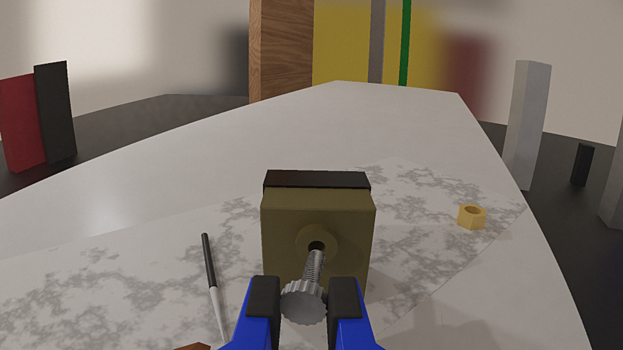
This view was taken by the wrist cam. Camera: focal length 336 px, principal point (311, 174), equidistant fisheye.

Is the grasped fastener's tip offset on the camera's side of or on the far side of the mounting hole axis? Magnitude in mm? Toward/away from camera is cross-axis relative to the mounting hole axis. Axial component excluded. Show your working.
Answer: Leading end at (317, 256), mounting hole at (316, 248)
Gap along the axis ≈ 11.6 mm
Pushed straight in, it lands at (316, 242)
Its miss has a component of 5.4 px towards the camera
Scale that way ≈ 1.66 px/mm
Offset = 5.4 / 1.66 = 3.3 mm
Answer: Camera's side, 3.3 mm

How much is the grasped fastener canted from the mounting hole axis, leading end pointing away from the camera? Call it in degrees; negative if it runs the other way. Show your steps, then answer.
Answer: Leading end at (317, 256)
30 mm back along its center line: (305, 298)
If it were straight, that would be at (318, 299)
The difference has a component of 0.0 px towards the camera
At about 1.83 px/mm, that's 0.0 / 1.83 = 0.0 mm
Its rear end leans asin(0.0 / 30) = 0° that way
Answer: 0

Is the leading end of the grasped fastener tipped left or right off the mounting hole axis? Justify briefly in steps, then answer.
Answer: Leading end at (317, 256)
30 mm back along its center line: (305, 298)
If it were straight, that would be at (318, 299)
The difference has a component of 13.7 px left
At about 2.54 px/mm, that's 13.7 / 2.54 = 5.4 mm
Its rear end leans asin(5.4 / 30) = 10° that way, so its leading end points right
Answer: Right

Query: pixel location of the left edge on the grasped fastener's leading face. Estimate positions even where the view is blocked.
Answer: (308, 255)

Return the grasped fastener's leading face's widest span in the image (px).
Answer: 16 px

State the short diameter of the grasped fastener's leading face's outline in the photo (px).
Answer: 13 px

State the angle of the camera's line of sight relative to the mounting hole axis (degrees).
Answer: 34 degrees

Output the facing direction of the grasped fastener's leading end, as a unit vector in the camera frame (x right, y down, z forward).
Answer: [0.17, -0.36, 0.92]

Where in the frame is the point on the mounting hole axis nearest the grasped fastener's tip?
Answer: (317, 261)
